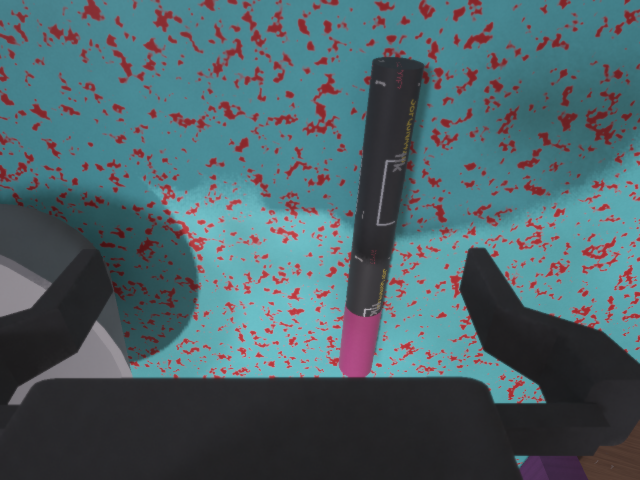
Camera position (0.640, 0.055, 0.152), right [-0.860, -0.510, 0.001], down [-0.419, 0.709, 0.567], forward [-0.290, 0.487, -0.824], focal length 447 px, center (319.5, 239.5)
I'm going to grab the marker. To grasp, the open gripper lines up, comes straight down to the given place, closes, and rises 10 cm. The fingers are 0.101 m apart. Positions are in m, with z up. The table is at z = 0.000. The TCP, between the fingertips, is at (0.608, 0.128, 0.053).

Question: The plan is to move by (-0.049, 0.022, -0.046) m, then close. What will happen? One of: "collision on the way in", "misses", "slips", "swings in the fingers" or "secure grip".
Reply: secure grip

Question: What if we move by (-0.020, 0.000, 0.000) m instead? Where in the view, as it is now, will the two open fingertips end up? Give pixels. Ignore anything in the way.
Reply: (175, 298) and (516, 297)

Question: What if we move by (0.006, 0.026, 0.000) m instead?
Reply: (62, 320) and (390, 319)
